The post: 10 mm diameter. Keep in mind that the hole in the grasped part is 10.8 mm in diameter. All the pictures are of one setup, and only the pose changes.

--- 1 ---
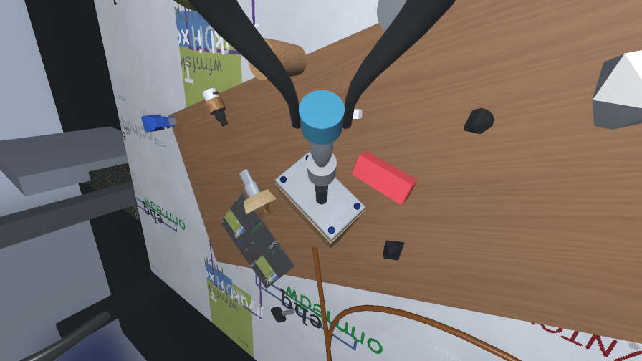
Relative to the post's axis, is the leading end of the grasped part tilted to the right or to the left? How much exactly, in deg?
0 degrees
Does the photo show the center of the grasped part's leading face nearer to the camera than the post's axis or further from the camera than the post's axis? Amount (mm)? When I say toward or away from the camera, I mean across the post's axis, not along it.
0.0 mm
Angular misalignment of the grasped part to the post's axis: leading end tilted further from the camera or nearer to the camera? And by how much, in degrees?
0 degrees
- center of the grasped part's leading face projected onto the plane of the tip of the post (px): (321, 186)
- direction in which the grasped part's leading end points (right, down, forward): [-0.01, 0.36, 0.93]

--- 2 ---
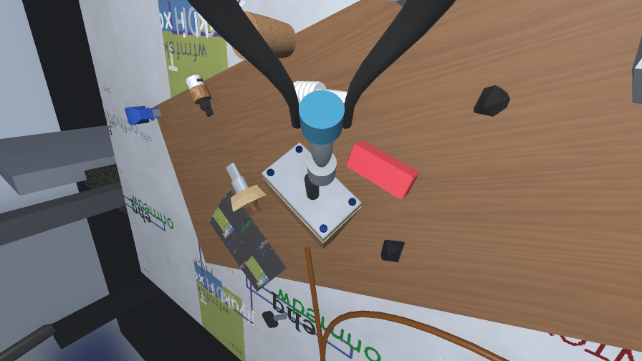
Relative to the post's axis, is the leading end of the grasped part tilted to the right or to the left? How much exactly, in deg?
0 degrees
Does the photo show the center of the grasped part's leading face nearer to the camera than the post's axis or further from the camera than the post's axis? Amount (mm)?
further, 3.6 mm
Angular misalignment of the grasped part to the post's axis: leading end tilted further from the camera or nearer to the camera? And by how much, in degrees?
0 degrees
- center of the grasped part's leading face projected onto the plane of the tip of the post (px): (321, 173)
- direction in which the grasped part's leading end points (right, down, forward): [-0.01, 0.36, 0.93]

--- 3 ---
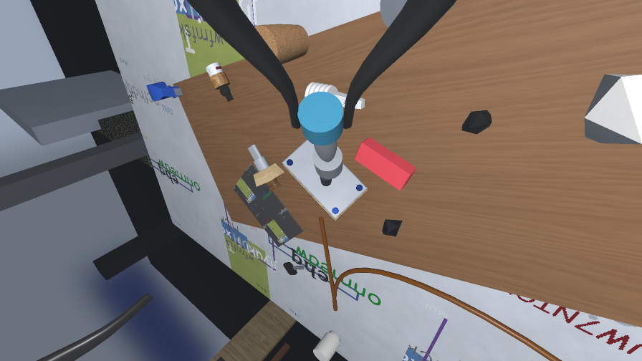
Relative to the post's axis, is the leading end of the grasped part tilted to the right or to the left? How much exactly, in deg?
right, 3 degrees
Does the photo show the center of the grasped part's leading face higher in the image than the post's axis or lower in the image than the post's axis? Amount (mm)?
lower, 1.3 mm
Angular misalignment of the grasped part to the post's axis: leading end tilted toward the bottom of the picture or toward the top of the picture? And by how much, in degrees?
down, 7 degrees
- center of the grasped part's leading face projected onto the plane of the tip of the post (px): (329, 176)
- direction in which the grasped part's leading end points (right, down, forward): [0.07, 0.28, 0.96]

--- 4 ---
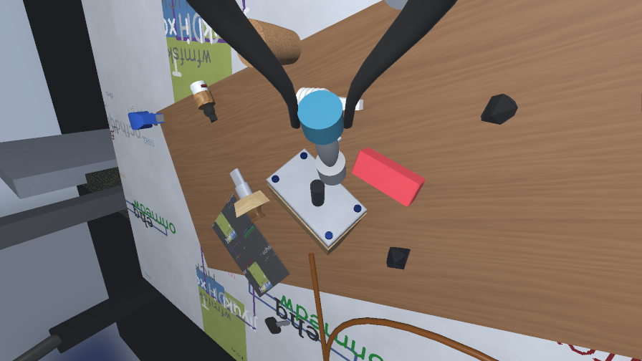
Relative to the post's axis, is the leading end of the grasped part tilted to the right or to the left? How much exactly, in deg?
right, 6 degrees
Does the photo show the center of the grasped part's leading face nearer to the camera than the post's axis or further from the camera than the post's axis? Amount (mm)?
further, 9.3 mm
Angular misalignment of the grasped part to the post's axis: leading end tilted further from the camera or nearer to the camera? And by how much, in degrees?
further, 1 degree
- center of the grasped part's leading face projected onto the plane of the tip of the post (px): (332, 173)
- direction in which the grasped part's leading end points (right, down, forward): [0.10, 0.35, 0.93]

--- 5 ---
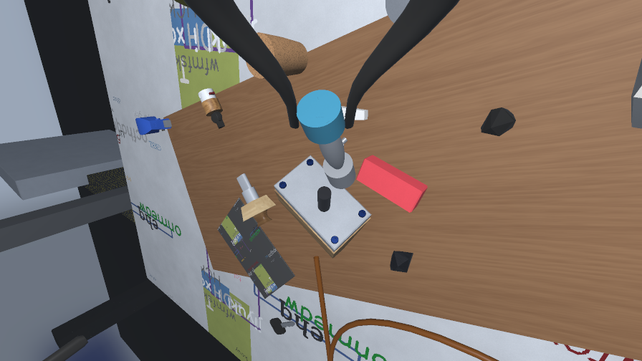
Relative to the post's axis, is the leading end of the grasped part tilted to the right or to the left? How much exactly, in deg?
right, 12 degrees
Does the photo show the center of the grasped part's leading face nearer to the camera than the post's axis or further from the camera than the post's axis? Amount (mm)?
further, 8.7 mm
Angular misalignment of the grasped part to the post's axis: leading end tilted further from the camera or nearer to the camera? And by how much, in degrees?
nearer, 1 degree
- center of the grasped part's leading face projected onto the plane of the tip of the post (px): (340, 183)
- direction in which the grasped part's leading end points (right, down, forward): [0.20, 0.39, 0.90]

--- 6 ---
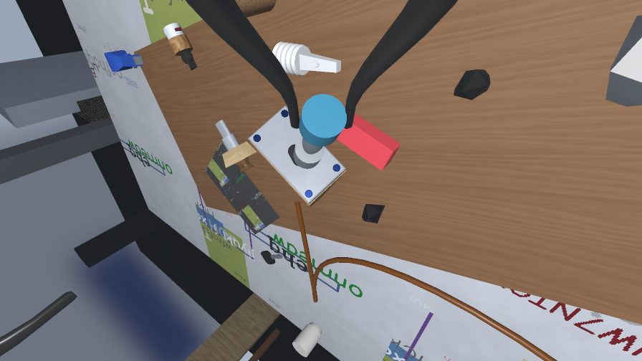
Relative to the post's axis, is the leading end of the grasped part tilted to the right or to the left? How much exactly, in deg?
left, 9 degrees
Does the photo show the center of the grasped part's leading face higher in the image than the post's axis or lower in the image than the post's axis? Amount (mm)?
lower, 3.5 mm
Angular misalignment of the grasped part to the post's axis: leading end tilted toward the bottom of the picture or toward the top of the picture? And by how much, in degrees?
down, 2 degrees
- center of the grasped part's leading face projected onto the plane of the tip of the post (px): (307, 156)
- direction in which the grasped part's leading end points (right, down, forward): [-0.16, 0.15, 0.98]

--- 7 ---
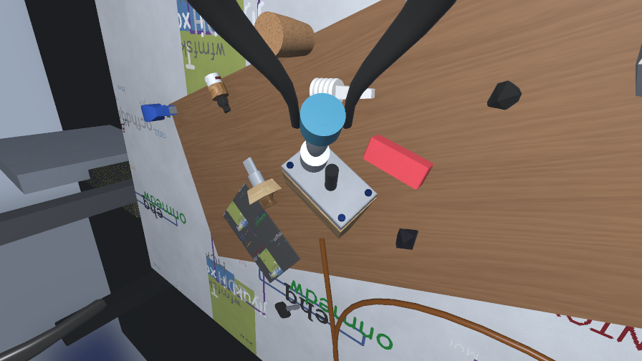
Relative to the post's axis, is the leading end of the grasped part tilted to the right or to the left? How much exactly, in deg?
left, 5 degrees
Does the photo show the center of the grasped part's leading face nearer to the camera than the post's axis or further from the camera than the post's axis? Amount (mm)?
further, 3.6 mm
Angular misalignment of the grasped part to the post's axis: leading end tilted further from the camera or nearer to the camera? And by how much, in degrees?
further, 10 degrees
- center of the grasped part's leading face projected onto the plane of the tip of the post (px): (313, 165)
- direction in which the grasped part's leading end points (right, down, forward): [-0.09, 0.20, 0.98]
